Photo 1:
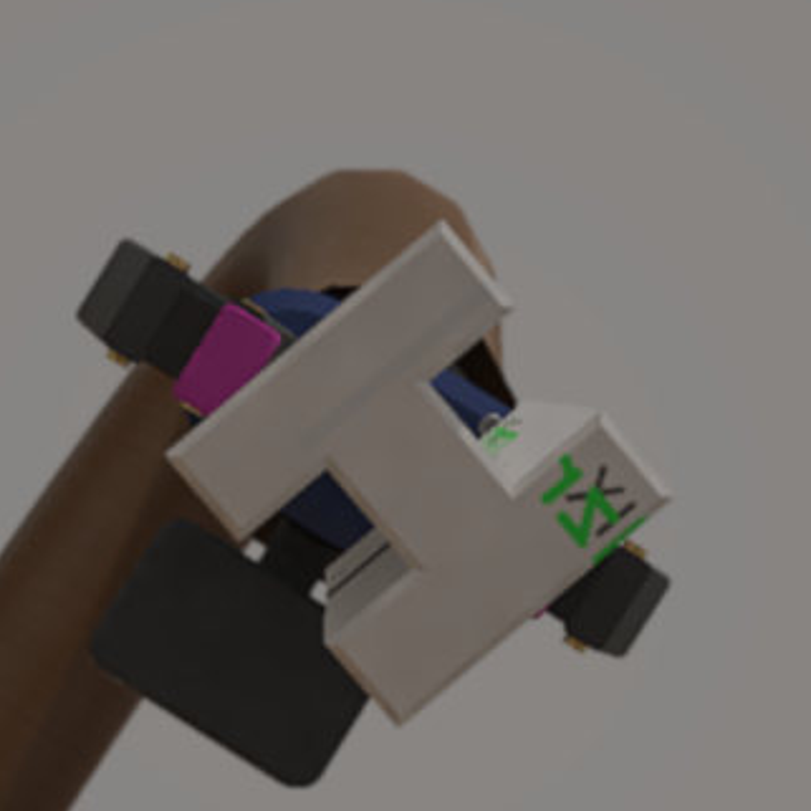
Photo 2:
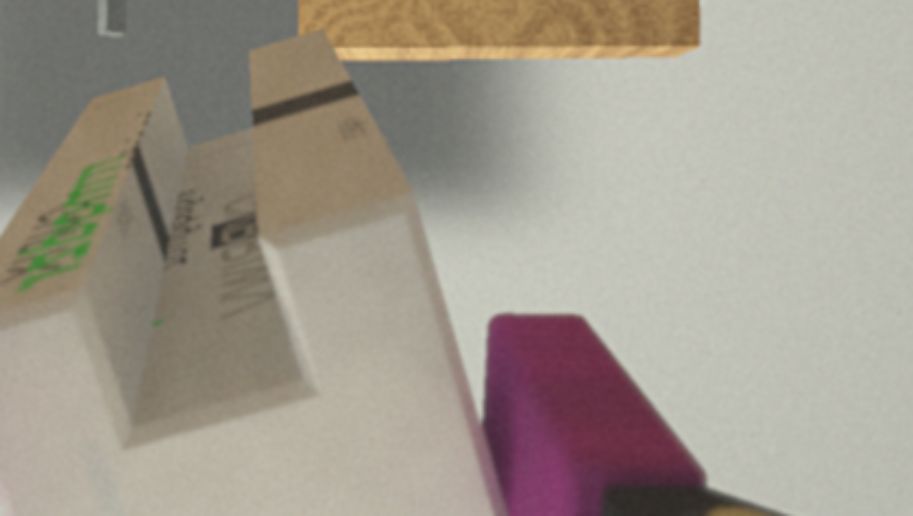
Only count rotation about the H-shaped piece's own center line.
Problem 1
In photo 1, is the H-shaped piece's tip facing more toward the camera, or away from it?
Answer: Toward
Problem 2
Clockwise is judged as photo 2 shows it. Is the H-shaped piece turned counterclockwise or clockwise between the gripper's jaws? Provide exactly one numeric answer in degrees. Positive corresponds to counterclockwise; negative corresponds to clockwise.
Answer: 18
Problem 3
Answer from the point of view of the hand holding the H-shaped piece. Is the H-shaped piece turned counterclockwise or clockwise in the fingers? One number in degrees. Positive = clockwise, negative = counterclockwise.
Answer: -18
